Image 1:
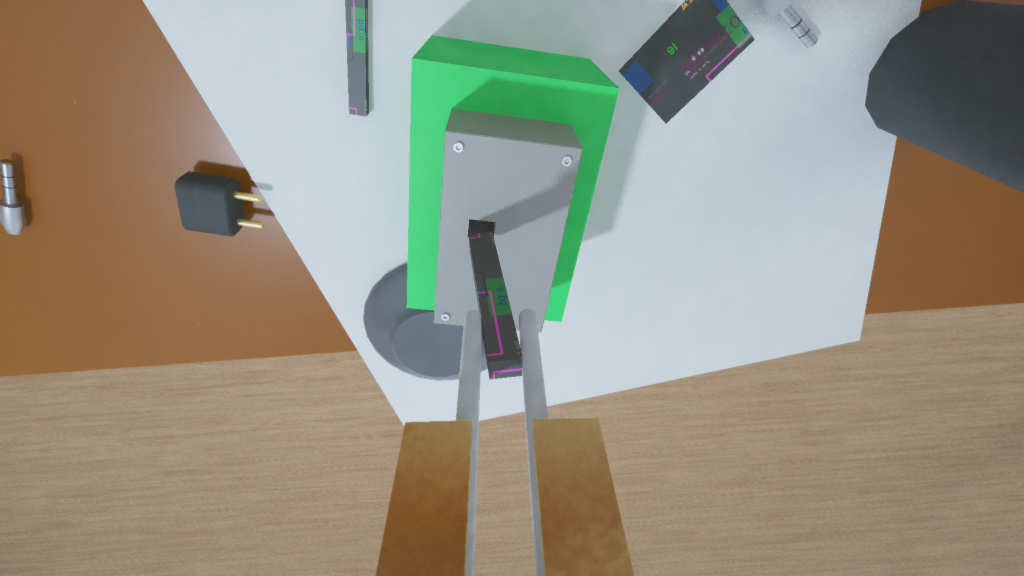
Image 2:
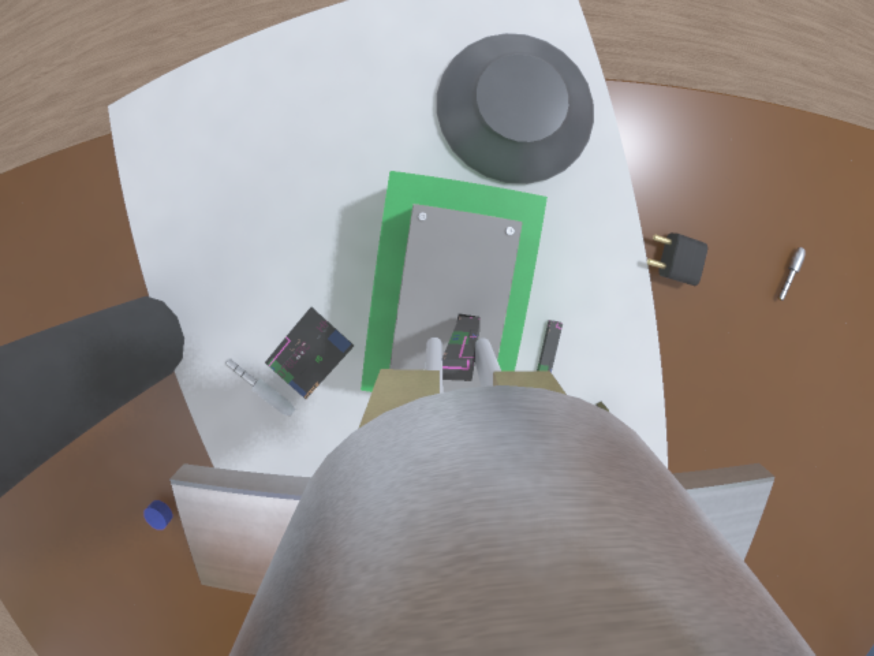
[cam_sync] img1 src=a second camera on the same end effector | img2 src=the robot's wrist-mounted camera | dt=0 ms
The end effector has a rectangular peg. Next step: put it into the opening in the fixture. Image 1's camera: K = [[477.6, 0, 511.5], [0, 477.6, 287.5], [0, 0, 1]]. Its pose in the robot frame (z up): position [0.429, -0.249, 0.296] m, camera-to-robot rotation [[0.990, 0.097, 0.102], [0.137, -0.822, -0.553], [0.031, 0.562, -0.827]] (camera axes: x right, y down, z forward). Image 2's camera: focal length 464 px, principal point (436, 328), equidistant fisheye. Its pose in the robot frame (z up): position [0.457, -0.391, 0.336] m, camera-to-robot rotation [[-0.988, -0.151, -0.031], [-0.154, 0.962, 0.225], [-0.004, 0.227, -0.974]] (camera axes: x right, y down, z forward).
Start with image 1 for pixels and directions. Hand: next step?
Swing the rectangular peg's back end 7° left, pivoting on its tip. Roll it 8° clockwise, as seen from its back end. Shift the rectangular peg 1 mm to the near side. Then slide it straight in.
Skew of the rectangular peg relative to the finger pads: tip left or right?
Left
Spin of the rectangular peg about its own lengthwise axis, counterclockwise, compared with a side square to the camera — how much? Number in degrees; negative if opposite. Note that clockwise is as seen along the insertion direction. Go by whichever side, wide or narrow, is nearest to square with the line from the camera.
-8
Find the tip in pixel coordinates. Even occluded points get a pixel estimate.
(480, 240)
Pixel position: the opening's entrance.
(481, 229)
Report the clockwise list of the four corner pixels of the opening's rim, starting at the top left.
(469, 219), (495, 222), (493, 239), (467, 236)
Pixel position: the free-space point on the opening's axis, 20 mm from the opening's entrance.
(480, 252)
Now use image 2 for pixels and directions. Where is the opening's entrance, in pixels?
(468, 323)
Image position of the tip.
(469, 324)
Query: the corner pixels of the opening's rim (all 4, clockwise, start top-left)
(458, 313), (480, 316), (477, 333), (455, 329)
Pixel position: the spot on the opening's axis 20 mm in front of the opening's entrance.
(470, 332)
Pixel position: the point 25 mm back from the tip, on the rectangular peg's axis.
(466, 335)
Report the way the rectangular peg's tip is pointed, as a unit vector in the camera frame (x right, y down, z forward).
[0.12, -0.20, 0.97]
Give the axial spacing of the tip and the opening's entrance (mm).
7
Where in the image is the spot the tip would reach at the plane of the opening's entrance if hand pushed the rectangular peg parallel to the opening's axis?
(468, 320)
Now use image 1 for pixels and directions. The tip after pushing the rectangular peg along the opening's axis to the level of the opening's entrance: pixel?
(481, 232)
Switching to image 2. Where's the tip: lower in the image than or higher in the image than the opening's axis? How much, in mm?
1 mm higher
